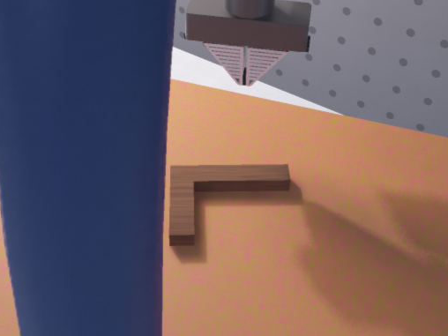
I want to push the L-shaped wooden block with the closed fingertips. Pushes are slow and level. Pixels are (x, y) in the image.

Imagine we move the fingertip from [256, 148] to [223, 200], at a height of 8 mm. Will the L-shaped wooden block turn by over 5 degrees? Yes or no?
Yes
